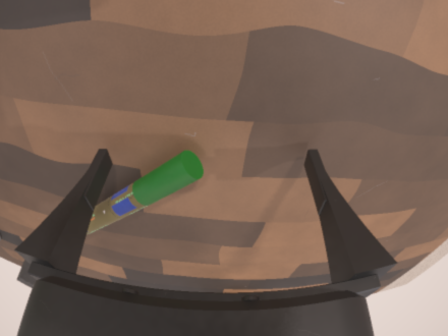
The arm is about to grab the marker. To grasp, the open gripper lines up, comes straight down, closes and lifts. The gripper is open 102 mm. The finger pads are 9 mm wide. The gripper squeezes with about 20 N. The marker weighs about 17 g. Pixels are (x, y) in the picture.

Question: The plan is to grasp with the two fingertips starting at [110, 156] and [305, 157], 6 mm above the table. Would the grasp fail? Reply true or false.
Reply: true
